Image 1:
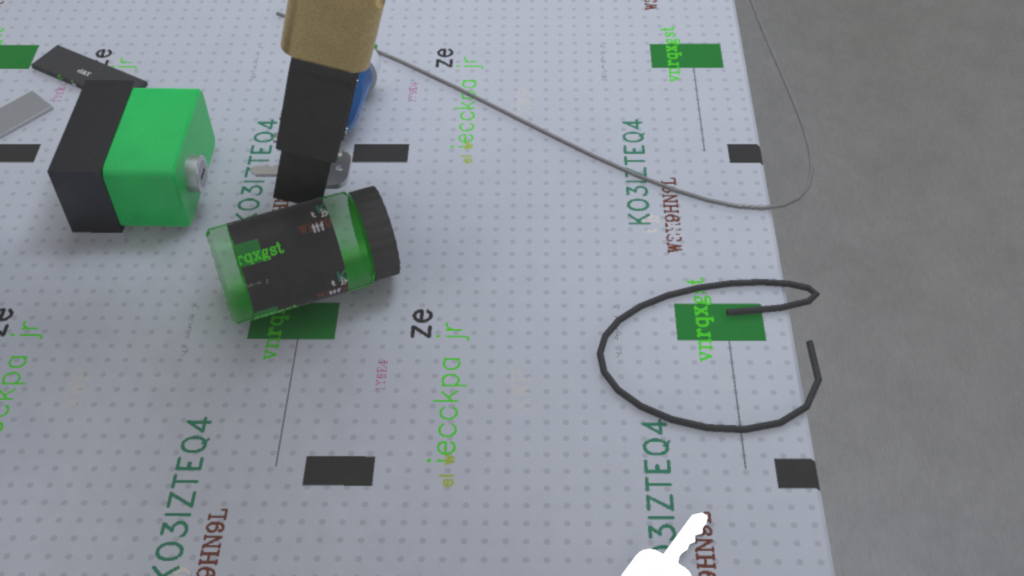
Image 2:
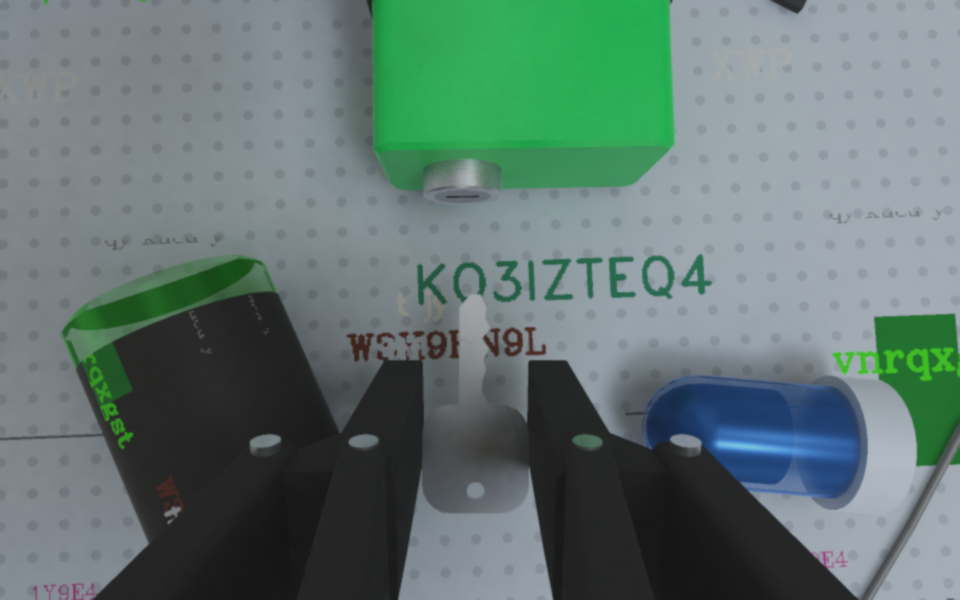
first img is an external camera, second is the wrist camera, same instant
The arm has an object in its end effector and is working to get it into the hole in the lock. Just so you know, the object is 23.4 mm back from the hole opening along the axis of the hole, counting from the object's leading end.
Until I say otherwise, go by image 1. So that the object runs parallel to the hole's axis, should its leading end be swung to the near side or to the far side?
near side
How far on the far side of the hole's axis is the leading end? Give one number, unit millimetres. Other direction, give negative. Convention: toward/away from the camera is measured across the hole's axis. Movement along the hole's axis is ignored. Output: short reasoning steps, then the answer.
Image 1: leading end at x=250, y=170, hole at x=202, y=173
Image 2: leading end at x=475, y=295, hole at x=462, y=196
Let g be the gap along the axis, d the offset away from image 1's camera, and s the offset downward in image 1
s ≈ -2.1 mm
In image 1 it looks 23.0 mm out along the axis: 0.96 g + 0.28 d = 23.0
In image 2 it looks 2.6 mm across the axis (right is positive): 0.73 d - 0.68 s = 2.6
Solving: g = 23.5 mm, d = 1.6 mm
Final answer: +1.6
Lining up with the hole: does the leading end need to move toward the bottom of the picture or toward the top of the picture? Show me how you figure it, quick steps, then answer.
Leading end at x=250, y=170, hole at x=202, y=173
Gap along the axis ≈ 23.4 mm
Pushed straight in, it lands at x=203, y=169
Its miss has a component of 4.2 px toward the top of the picture
Scale that way ≈ 2.04 px/mm
Offset = 4.2 / 2.04 = 2.1 mm
Final answer: down
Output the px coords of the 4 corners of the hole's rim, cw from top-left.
x=203, y=166, x=204, y=169, x=201, y=180, x=200, y=177
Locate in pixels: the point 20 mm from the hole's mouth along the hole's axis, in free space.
x=243, y=174
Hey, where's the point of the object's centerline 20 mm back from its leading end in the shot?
x=290, y=170
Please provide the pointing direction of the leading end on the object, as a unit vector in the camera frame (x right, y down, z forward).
[-1.00, 0.00, 0.08]
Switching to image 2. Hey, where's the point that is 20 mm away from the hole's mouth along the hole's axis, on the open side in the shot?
x=464, y=280
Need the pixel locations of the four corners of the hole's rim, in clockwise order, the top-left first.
x=446, y=195, x=479, y=195, x=479, y=197, x=446, y=197
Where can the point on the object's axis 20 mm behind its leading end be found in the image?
x=475, y=381
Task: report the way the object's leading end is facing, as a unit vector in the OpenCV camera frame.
[0.00, -0.99, 0.11]
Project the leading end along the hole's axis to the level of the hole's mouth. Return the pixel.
x=473, y=196
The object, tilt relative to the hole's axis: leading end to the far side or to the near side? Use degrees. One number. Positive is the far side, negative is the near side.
+3
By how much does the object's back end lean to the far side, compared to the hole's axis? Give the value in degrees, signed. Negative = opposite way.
-3
